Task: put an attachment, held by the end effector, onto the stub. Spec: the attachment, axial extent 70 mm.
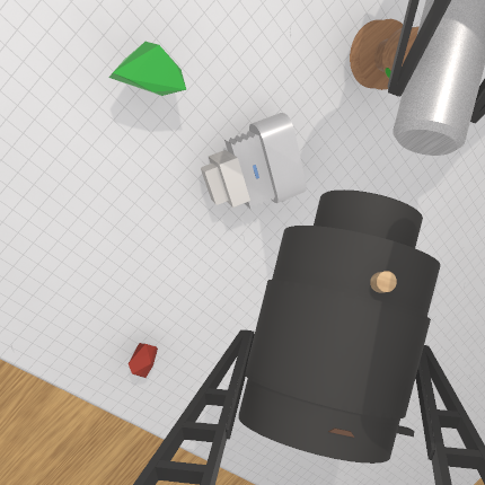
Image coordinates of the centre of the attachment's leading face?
(370, 208)
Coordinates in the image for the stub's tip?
(426, 143)
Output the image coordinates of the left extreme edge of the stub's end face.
(397, 138)
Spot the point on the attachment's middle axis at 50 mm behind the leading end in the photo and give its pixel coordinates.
(329, 370)
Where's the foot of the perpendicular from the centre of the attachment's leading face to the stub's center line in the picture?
(405, 226)
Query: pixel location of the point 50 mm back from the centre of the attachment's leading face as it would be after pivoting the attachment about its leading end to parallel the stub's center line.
(330, 370)
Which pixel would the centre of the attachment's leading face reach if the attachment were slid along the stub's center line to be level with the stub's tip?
(393, 118)
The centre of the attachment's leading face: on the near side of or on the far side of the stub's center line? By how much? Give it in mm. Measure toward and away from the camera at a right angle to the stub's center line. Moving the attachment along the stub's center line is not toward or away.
near side, 13 mm
